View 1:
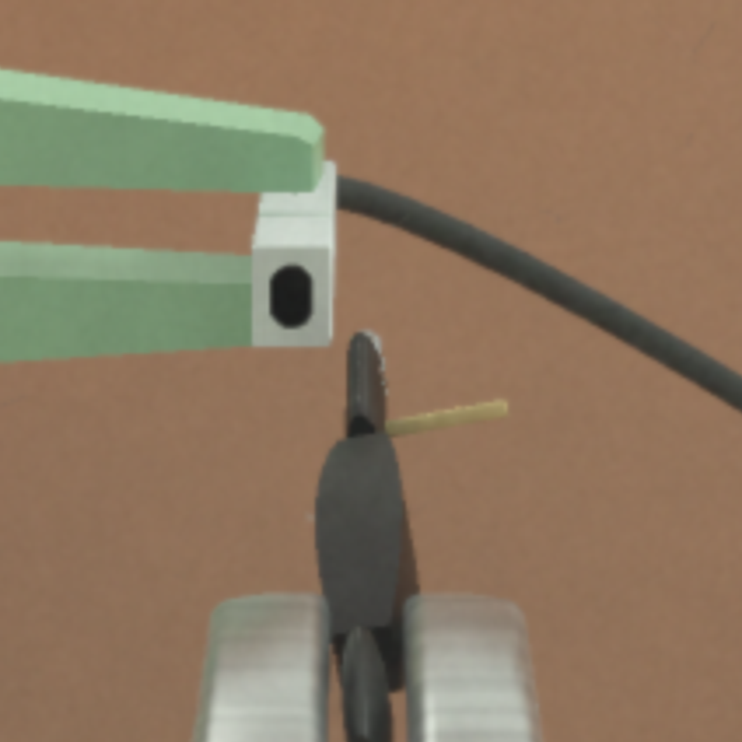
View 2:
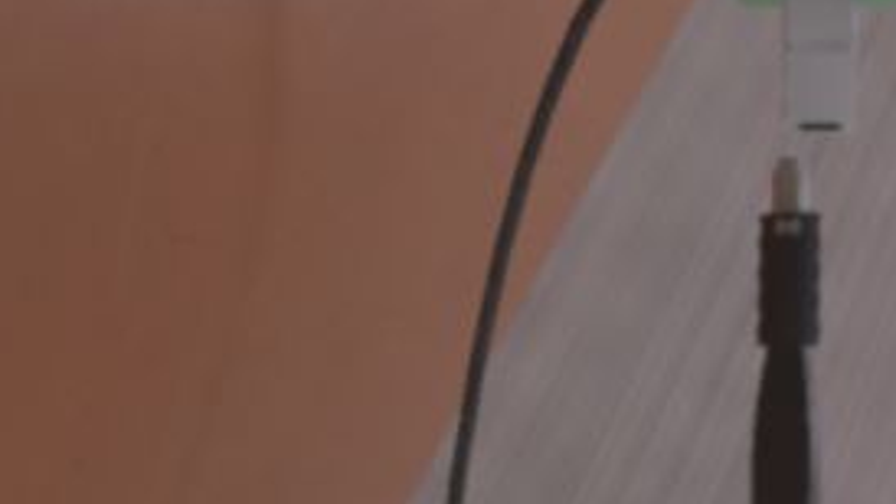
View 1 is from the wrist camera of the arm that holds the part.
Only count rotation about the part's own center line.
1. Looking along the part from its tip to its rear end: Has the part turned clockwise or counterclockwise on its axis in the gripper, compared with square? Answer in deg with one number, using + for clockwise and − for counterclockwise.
10

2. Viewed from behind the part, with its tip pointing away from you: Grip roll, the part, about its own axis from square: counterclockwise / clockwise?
counterclockwise
